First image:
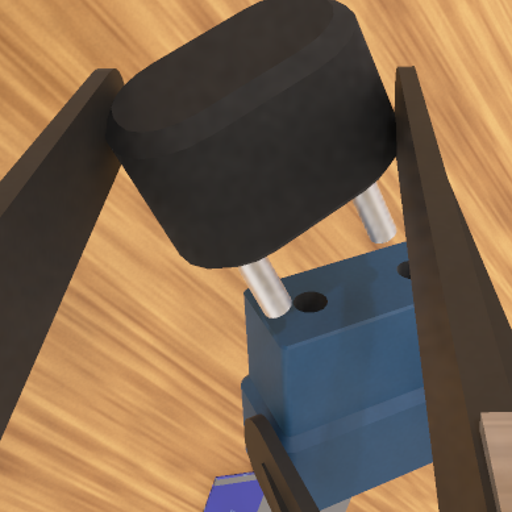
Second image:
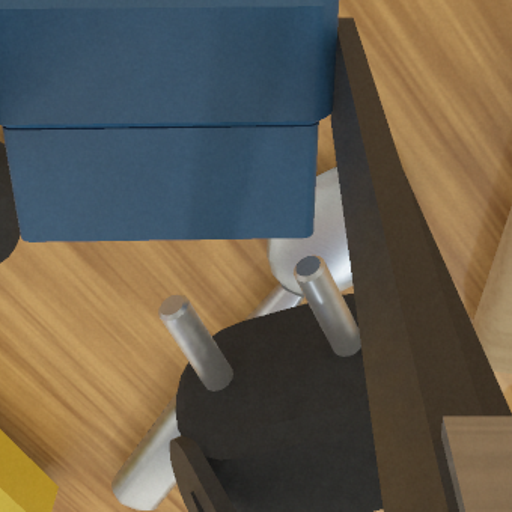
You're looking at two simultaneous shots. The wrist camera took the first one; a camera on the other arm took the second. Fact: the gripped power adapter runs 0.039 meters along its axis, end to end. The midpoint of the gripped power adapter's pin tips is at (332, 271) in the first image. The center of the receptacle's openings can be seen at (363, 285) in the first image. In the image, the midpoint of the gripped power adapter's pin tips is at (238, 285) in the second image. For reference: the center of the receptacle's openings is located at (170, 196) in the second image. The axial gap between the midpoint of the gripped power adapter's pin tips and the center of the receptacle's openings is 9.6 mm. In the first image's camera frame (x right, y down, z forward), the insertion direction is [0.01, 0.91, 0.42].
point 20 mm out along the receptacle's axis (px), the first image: (363, 177)
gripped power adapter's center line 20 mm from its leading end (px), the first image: (281, 171)
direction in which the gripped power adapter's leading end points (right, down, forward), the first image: [0.34, 0.77, 0.53]
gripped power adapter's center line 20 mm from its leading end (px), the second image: (292, 378)
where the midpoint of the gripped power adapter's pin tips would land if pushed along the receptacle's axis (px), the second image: (238, 230)
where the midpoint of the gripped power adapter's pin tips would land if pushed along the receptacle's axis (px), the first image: (333, 323)

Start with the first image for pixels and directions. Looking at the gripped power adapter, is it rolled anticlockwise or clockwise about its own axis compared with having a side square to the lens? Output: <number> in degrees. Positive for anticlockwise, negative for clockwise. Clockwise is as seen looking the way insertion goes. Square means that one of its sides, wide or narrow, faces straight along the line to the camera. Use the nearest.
+10

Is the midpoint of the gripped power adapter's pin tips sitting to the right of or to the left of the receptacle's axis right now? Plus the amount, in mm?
4.7 mm left

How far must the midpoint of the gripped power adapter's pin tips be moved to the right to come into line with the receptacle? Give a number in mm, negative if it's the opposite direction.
+4.7

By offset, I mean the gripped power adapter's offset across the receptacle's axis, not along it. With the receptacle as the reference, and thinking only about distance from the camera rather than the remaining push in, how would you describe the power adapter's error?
Closer to the camera than the target

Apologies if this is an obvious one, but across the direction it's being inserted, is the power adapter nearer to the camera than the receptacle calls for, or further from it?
nearer

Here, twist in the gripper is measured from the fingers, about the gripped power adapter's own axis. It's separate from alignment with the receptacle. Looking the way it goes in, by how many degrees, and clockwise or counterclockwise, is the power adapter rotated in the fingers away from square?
It's rotated 29° counterclockwise away from square.

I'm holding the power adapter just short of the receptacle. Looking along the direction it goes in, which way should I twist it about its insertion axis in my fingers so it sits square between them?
Clockwise

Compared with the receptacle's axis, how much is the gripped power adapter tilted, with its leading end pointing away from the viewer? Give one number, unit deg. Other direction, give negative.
+10

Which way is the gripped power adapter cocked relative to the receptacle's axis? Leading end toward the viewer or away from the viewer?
away

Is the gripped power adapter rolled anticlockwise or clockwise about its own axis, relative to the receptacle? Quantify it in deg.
1 degree anticlockwise

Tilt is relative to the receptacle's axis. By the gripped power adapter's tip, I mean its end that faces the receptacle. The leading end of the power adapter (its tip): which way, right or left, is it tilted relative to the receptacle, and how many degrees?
Right, 20°

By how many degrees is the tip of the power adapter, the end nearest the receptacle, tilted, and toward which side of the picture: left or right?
20° to the right

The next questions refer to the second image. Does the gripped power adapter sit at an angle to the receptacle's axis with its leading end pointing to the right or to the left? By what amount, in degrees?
22 degrees left
